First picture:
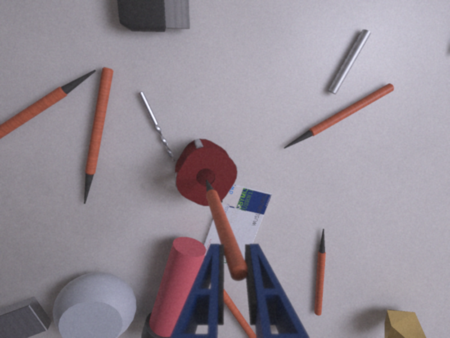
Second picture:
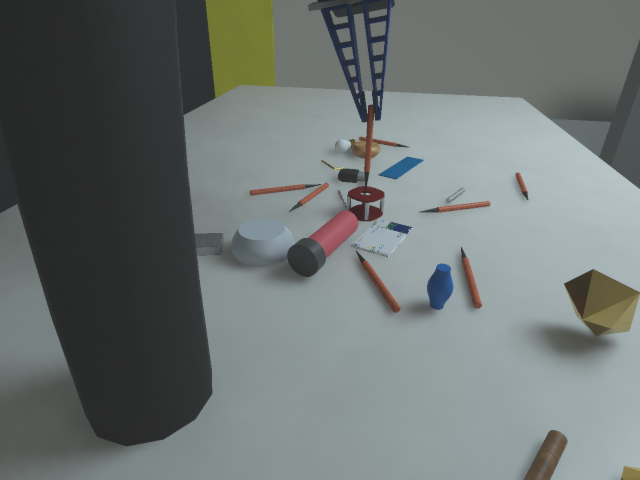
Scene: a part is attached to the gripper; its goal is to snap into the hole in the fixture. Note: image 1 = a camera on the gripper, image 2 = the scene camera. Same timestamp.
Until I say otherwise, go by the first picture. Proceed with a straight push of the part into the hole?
Yes. It's lined up and straight, so push it straight in.
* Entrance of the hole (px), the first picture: (205, 177)
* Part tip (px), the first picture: (206, 180)
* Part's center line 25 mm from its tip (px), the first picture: (211, 194)
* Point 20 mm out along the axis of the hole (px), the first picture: (209, 188)
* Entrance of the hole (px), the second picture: (365, 192)
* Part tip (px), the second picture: (365, 190)
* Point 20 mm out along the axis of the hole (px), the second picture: (366, 176)
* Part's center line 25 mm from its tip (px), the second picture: (367, 170)
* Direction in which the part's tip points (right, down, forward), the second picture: [-0.02, 0.87, 0.49]
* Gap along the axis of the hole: 3.1 mm
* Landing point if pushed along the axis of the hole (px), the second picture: (365, 193)
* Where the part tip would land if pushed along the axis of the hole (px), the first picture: (205, 178)
